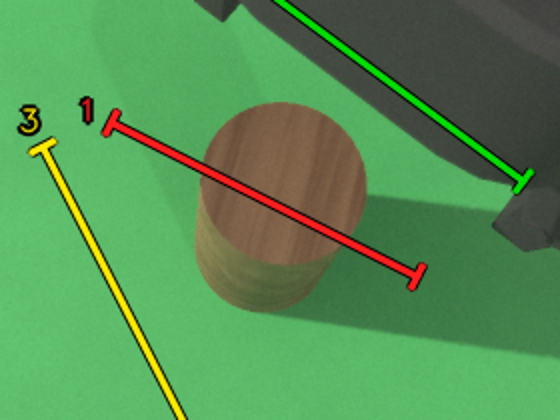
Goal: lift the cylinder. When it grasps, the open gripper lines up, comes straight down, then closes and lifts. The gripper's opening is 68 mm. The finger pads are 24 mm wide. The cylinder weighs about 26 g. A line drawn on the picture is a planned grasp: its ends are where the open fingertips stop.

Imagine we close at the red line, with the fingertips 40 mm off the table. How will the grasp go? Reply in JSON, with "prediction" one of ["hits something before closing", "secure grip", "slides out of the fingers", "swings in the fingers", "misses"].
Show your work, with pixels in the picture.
Open fingertips: (111, 122) and (417, 276)
Way in: clear.
The fingers overlap it by 17 mm from their tips.
Width at the pads: 30 mm
Once gripped, the pads press on it head-on.
Weight: about 26 g
Center of mass: (271, 216), 1 mm horizontally from the middle of where it's gripped
The pads can hold that.
Answer: {"prediction": "secure grip"}
